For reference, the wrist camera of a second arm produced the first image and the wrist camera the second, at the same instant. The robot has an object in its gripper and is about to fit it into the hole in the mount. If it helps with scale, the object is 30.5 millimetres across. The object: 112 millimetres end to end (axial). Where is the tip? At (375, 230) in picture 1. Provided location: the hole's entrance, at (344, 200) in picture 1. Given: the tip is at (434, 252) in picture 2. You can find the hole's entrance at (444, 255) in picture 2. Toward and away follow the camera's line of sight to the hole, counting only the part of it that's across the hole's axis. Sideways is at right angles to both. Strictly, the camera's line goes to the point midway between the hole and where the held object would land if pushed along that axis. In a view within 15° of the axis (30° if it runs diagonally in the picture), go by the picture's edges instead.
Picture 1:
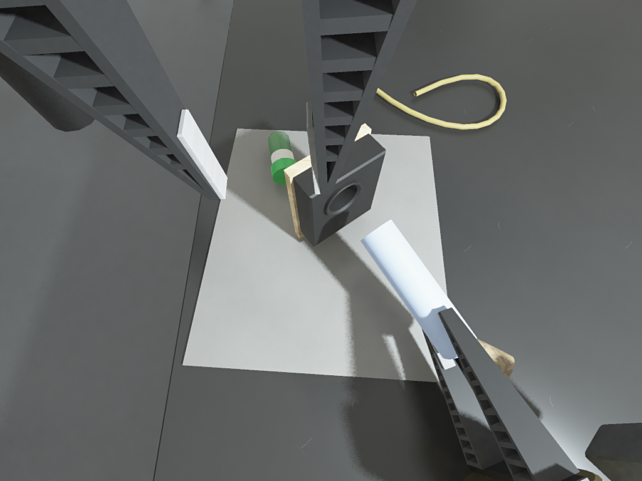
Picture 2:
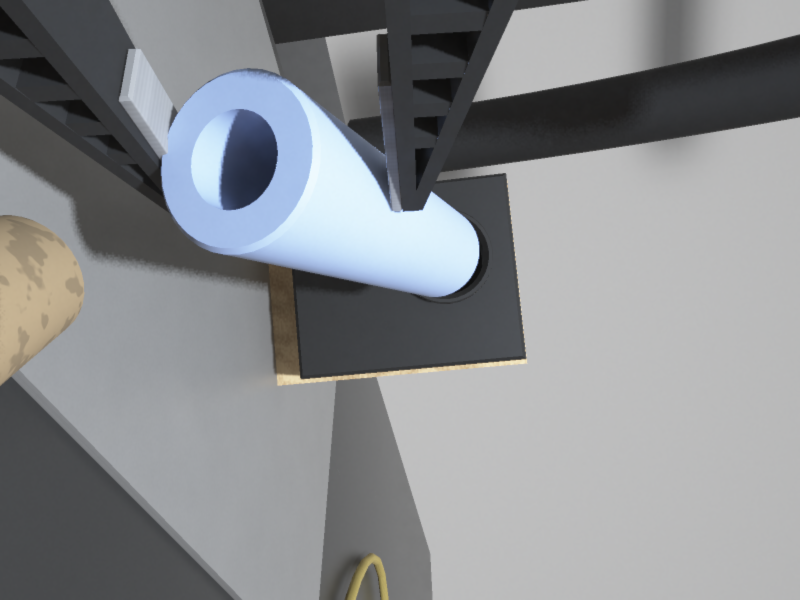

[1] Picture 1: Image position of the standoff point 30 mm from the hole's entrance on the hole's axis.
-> (367, 225)
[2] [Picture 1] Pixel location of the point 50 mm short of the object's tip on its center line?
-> (411, 281)
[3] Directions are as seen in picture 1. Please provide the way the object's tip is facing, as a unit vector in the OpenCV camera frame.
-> [-0.56, -0.82, 0.11]
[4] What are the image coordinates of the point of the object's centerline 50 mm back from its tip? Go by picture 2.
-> (379, 226)
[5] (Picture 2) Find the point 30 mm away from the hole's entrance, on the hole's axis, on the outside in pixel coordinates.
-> (443, 242)
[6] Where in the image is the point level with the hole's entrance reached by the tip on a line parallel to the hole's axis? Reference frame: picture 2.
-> (438, 266)
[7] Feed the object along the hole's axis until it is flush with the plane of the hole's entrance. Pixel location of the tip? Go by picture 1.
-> (348, 199)
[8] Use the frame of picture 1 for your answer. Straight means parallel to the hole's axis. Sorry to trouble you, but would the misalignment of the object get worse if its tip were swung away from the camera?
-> No
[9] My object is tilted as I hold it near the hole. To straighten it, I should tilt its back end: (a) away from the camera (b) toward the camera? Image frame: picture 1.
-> b
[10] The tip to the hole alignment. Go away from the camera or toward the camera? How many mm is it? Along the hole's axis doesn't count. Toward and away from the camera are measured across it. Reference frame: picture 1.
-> toward, 4 mm
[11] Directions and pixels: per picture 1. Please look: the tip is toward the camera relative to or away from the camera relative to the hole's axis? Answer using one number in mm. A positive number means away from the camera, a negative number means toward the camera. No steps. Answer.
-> 4
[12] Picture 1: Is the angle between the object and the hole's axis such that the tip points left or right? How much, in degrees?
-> right, 6 deg
